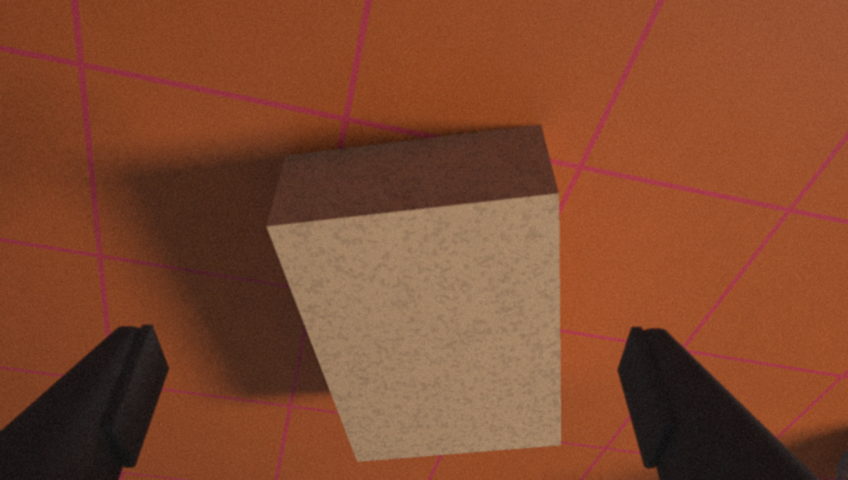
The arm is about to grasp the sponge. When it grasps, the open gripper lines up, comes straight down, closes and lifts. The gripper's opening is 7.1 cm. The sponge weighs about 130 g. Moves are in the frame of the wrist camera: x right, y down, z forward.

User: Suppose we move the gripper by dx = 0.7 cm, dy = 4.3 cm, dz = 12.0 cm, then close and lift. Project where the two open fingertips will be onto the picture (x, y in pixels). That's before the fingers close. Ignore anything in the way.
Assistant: (323, 418) and (536, 419)

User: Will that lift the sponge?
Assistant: No.
